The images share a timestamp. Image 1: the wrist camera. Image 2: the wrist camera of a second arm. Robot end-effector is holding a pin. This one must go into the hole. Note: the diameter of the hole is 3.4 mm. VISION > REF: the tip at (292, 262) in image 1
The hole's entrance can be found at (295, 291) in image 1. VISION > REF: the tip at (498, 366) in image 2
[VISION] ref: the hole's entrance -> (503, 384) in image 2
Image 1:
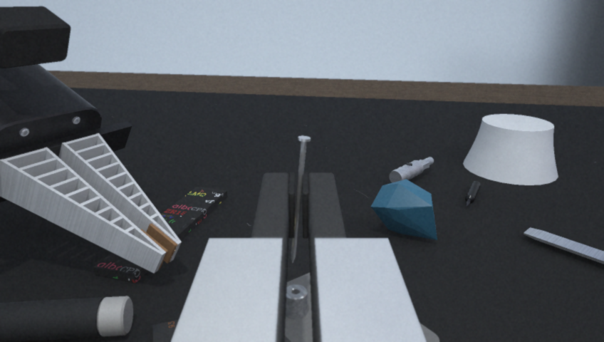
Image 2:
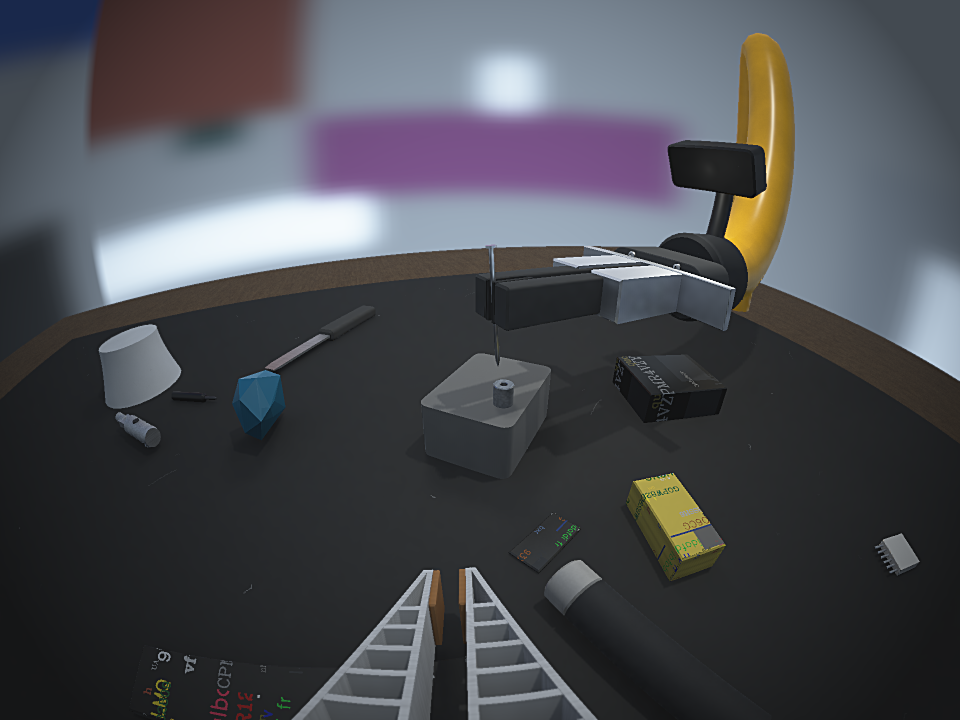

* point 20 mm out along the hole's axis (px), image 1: (295, 249)
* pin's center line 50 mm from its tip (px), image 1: (303, 148)
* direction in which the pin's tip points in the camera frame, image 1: [-0.09, 0.94, 0.32]
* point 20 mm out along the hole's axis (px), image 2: (505, 345)
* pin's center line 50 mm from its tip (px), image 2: (491, 255)
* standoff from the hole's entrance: 10.8 mm
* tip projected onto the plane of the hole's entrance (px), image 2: (497, 387)
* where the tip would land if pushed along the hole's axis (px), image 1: (292, 284)
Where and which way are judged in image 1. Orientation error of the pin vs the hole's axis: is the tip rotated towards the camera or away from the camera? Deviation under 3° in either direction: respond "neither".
neither
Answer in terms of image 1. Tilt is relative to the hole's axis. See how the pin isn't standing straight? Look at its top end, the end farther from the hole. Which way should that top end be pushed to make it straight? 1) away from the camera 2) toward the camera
2
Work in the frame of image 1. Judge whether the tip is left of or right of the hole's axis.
left
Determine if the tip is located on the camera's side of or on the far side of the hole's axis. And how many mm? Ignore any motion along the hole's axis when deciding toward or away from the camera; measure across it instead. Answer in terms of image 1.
far side, 4.3 mm
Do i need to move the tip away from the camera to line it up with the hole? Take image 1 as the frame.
no
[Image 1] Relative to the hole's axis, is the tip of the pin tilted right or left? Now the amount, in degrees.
left, 5°
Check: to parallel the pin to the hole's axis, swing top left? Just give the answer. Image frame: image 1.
yes
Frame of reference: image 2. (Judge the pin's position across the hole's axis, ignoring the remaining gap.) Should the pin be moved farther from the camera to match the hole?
Yes
